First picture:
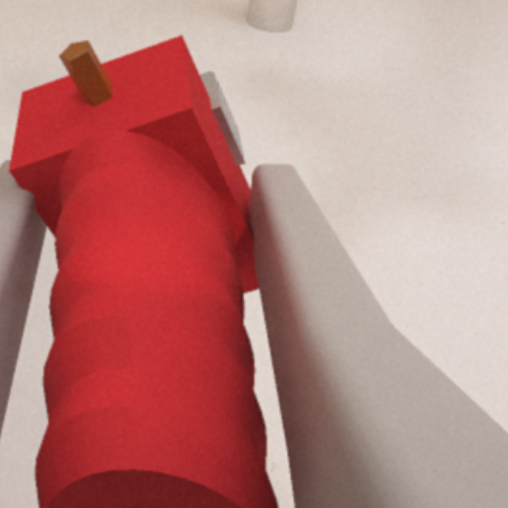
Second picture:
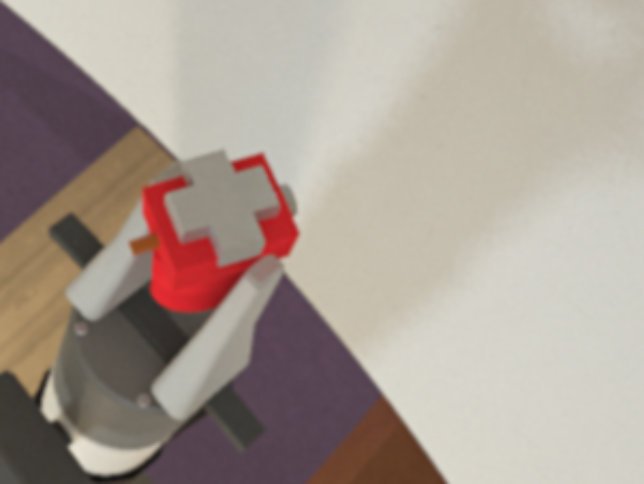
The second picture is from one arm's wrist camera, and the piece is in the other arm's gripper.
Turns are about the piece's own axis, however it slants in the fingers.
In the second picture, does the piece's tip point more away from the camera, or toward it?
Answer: Toward
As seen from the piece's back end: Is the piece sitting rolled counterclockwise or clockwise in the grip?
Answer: Counterclockwise
